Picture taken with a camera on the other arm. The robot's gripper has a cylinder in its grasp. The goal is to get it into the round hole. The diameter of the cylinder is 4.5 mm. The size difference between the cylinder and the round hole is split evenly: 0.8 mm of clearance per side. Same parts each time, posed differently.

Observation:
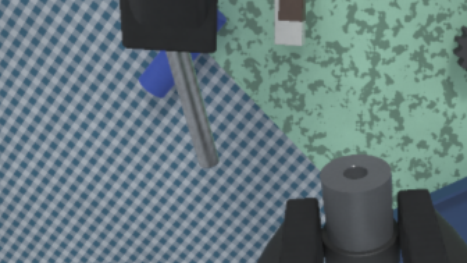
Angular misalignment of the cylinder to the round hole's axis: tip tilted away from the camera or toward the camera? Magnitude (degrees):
toward, 2°
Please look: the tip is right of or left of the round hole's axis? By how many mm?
left, 32.7 mm
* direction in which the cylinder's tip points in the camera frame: [0.11, 0.86, 0.50]

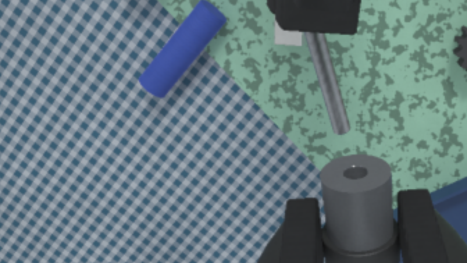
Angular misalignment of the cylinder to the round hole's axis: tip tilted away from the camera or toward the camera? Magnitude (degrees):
away, 3°
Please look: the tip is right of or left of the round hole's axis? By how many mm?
left, 2.3 mm
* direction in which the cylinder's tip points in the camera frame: [0.23, 0.79, 0.57]

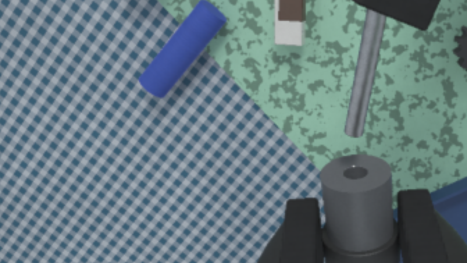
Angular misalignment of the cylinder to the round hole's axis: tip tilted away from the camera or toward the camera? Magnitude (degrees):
toward, 5°
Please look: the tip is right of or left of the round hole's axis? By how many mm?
right, 0.2 mm
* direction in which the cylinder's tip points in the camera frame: [-0.18, 0.88, 0.45]

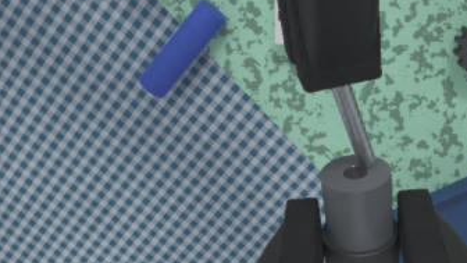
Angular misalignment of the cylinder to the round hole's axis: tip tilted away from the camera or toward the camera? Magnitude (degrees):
away, 10°
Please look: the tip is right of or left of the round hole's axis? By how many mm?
right, 3.1 mm
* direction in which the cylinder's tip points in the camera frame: [0.27, 0.71, 0.65]

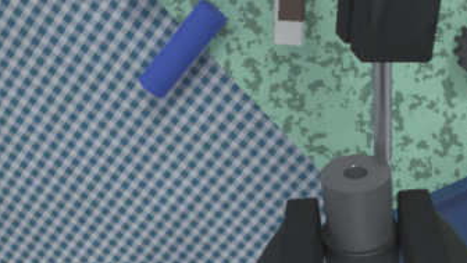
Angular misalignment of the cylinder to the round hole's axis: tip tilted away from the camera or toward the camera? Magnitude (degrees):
0°
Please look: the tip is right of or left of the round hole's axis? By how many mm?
right, 6.9 mm
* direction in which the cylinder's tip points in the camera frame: [0.03, 0.84, 0.54]

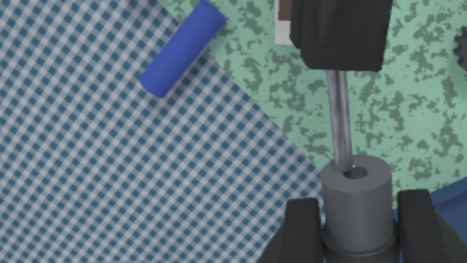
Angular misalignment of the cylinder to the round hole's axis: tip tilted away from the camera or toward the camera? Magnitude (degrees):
toward, 1°
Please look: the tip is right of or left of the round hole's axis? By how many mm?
left, 2.7 mm
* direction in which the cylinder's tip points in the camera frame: [0.06, 0.85, 0.53]

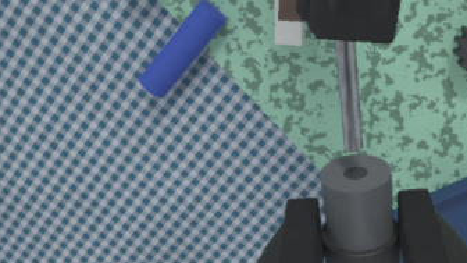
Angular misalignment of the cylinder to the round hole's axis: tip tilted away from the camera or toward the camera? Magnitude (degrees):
0°
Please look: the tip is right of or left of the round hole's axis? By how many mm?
0.0 mm
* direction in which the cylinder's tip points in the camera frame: [0.07, 0.84, 0.54]

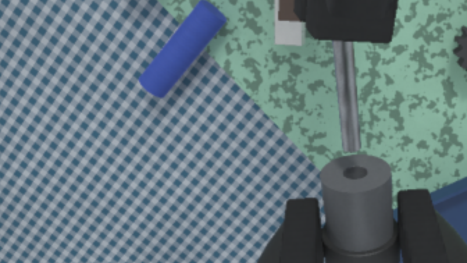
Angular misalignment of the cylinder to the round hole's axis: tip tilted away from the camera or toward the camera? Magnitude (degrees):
0°
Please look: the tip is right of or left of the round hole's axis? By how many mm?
left, 0.4 mm
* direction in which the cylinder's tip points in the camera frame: [0.07, 0.84, 0.54]
